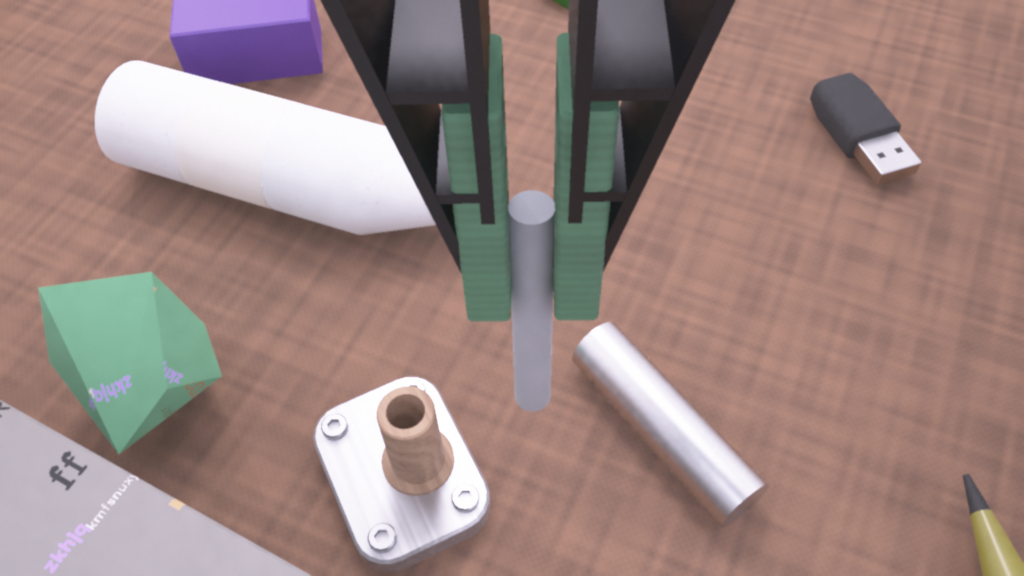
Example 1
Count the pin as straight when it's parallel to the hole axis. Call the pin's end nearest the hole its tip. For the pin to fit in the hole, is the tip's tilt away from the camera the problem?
No
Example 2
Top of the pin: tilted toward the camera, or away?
Away
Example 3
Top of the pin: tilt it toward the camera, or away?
Toward
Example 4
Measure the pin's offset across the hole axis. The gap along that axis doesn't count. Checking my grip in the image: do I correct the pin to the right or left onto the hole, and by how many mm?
Left, 24.0 mm
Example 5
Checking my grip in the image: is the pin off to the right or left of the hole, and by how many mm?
Right, 24.0 mm
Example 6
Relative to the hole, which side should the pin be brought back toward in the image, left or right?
Left
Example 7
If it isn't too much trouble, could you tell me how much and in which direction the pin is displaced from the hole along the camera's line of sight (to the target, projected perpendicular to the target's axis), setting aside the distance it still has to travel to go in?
4.9 mm toward the camera
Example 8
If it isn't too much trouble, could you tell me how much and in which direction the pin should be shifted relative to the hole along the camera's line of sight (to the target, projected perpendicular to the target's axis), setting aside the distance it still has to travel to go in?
4.9 mm away from the camera
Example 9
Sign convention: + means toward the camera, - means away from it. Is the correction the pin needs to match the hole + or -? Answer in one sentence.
The correction is -.
